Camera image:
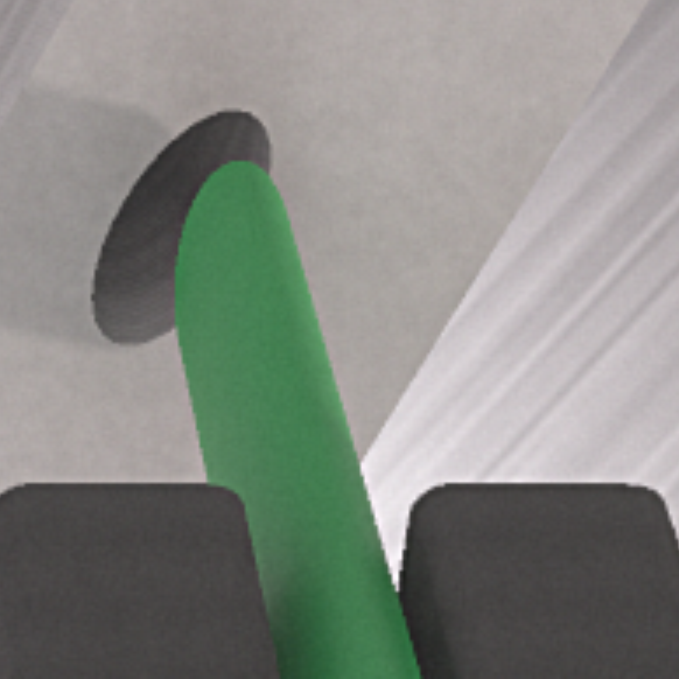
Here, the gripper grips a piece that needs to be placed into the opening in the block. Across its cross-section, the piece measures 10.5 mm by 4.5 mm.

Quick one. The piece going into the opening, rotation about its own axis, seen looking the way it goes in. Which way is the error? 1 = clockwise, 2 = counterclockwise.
2
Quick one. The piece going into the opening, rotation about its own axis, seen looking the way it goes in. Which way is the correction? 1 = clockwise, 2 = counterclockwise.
1
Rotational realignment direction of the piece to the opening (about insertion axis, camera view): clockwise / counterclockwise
clockwise
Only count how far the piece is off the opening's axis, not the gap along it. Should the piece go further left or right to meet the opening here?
left
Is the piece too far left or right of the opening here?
right
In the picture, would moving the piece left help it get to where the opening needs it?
Yes
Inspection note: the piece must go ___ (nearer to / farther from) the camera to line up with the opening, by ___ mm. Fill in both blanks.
Nearer to, 1.5 mm
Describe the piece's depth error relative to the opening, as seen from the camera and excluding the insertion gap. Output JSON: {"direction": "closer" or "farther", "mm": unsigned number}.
{"direction": "farther", "mm": 1.5}
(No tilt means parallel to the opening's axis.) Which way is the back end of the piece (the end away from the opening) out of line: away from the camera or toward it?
Toward it
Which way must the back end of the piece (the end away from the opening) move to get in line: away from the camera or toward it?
Away from the camera
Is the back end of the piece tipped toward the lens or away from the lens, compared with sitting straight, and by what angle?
Toward the lens, 1.5°
